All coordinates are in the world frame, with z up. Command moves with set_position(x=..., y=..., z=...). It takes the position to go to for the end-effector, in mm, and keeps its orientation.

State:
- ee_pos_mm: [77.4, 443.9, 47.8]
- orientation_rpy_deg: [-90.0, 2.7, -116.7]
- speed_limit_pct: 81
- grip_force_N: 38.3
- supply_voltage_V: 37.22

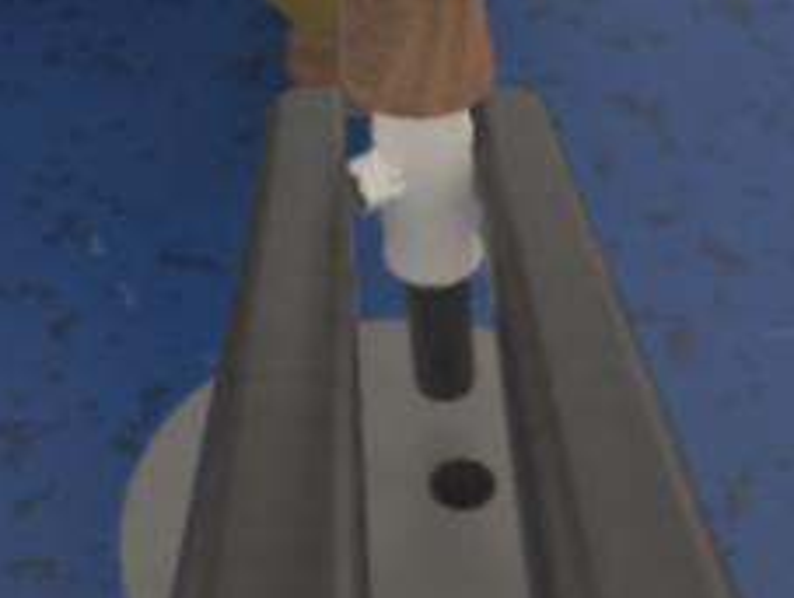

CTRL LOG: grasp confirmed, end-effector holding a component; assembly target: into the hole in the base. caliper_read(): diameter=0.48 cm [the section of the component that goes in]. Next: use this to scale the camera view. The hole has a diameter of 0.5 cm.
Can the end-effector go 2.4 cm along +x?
set_position(x=101.4, y=443.9, z=47.8)
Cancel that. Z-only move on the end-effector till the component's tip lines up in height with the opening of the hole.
set_position(x=77.4, y=443.9, z=44.3)
